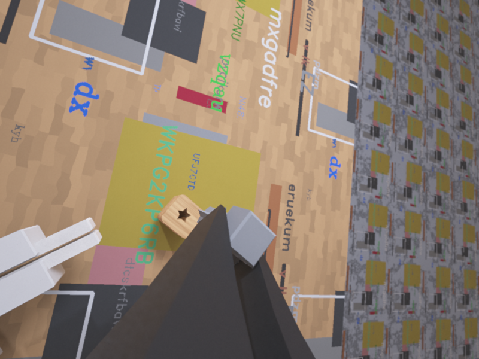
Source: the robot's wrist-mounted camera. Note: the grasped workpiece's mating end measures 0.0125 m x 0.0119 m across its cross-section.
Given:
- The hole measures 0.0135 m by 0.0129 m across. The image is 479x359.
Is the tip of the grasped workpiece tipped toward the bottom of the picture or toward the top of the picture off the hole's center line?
up
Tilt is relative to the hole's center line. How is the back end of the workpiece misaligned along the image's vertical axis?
Tilted down
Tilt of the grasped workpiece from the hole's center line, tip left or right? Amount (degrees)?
left, 2.1 degrees
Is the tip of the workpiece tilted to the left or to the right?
The tip is tilted to the left.
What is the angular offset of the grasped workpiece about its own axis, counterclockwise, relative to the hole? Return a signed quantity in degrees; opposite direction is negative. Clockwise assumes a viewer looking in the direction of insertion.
0.0
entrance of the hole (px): [183, 215]
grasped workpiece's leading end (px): [205, 216]
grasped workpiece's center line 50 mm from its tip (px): [241, 234]
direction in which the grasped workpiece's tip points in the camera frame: [-0.43, -0.02, 0.90]
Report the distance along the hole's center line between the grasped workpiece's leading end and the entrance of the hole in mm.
Hard to tell when looking along the axis: about 65 to 90 mm. A look from the side would settle it.
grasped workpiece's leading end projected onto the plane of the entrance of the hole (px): [181, 213]
